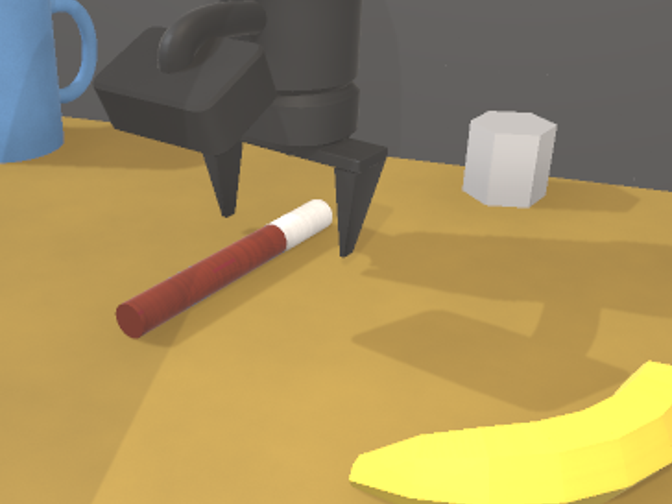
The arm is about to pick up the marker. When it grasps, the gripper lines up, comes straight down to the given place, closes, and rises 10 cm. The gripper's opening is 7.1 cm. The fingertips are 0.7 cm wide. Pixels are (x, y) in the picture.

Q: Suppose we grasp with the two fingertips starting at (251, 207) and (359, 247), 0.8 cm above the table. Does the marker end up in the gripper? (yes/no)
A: yes
